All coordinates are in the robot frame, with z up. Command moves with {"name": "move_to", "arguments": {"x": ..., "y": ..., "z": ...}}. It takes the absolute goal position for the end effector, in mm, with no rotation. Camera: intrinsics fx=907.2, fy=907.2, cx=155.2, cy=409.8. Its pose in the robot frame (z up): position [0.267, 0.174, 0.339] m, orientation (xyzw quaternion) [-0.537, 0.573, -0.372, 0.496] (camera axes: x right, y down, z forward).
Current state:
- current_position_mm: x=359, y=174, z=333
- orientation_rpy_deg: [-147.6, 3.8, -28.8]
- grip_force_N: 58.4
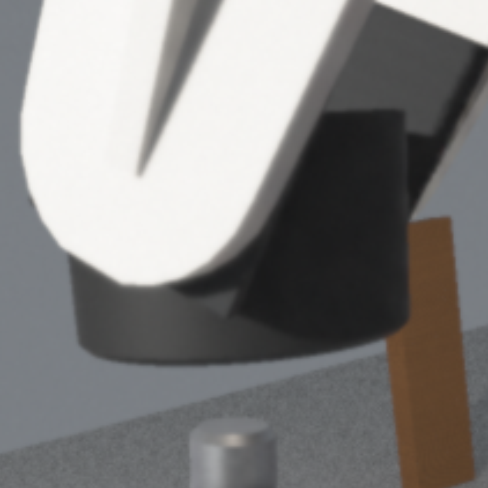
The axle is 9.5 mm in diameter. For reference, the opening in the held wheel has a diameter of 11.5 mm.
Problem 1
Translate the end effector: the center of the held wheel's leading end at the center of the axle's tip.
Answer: {"name": "move_to", "arguments": {"x": 362, "y": 176, "z": 323}}
